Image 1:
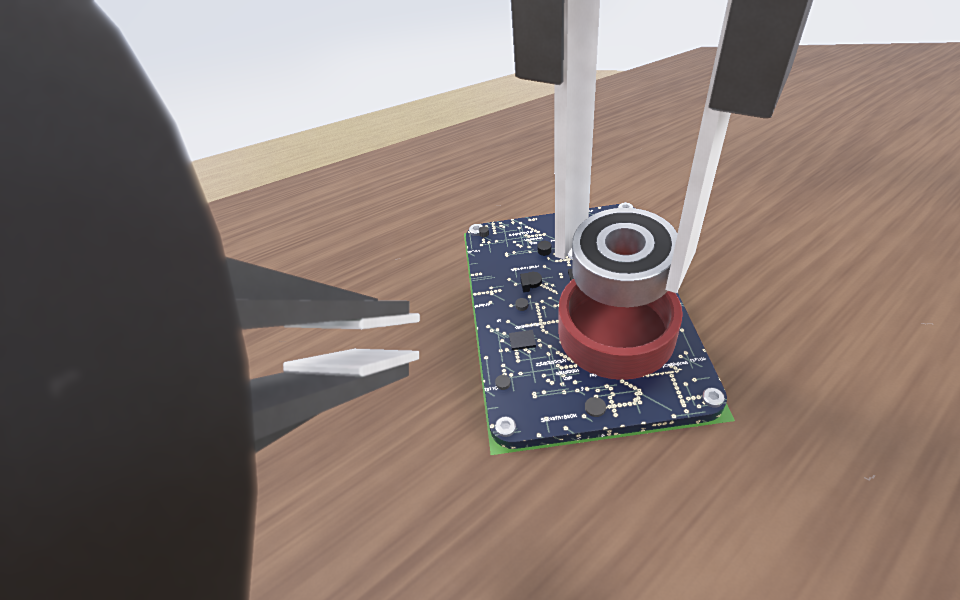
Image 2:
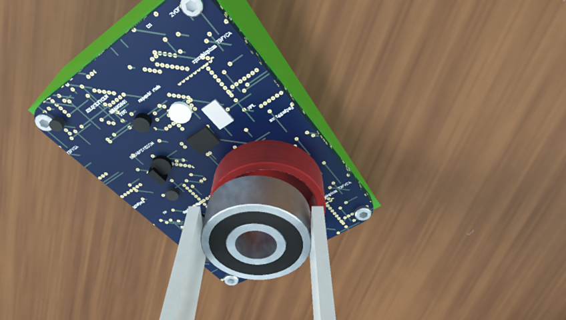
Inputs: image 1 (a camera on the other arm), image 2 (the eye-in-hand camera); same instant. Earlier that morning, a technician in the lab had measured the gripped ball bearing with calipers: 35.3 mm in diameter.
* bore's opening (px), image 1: (619, 306)
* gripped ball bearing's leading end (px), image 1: (622, 269)
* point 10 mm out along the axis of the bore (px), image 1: (621, 287)
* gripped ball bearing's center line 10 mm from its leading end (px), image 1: (624, 248)
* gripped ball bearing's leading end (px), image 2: (258, 215)
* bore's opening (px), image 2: (267, 210)
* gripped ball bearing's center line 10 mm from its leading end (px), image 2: (256, 237)
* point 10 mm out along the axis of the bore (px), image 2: (266, 228)
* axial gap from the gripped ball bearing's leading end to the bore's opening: 11.1 mm
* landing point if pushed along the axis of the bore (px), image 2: (259, 194)
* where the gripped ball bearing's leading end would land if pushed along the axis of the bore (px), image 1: (619, 290)
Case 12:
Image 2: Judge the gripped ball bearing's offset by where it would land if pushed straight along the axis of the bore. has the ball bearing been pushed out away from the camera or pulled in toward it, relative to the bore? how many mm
pulled in toward the camera, 7.3 mm
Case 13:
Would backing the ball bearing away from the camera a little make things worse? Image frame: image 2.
No
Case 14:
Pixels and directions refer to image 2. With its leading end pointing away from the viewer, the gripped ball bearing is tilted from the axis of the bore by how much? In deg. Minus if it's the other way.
-2
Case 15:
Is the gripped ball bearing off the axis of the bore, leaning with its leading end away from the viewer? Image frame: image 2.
no
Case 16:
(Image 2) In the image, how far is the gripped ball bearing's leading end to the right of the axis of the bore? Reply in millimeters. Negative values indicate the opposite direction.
-3.1
